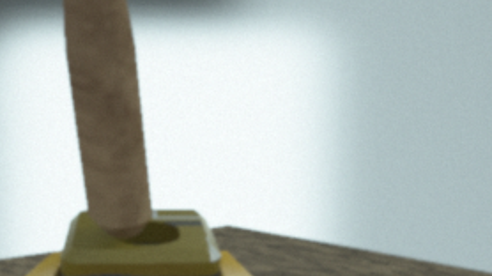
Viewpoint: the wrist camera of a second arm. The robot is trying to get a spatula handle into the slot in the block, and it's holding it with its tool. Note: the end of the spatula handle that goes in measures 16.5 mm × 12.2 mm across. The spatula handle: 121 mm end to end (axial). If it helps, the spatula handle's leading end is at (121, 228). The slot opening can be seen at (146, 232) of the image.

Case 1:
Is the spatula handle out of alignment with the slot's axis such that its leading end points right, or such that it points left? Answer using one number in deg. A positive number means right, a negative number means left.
5.6

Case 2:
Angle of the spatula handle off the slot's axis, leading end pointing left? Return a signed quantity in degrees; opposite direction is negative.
-5.6

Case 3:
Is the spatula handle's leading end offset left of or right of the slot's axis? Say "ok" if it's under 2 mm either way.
Left

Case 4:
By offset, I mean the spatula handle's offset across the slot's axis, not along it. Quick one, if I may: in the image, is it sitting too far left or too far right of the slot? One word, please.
left

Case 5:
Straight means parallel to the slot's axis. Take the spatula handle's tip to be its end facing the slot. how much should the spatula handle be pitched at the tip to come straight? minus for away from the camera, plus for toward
+11.0°

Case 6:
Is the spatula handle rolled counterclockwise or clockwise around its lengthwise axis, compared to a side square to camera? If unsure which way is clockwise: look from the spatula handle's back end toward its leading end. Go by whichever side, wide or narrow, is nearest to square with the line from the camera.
Counterclockwise

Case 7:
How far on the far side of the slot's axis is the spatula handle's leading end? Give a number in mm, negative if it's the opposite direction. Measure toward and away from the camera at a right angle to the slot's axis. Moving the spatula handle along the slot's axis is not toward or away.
-2.1

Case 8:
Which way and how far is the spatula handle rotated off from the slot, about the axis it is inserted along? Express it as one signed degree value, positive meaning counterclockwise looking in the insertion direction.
+29.9°

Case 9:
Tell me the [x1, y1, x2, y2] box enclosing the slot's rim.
[113, 221, 180, 245]

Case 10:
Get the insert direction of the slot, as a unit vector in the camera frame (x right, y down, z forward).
[0.00, 0.96, 0.27]

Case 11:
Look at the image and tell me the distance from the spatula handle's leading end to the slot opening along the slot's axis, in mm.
1.6

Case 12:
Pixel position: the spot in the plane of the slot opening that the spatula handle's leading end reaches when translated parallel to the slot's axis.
(121, 235)

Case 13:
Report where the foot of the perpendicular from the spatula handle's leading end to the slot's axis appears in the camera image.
(146, 225)
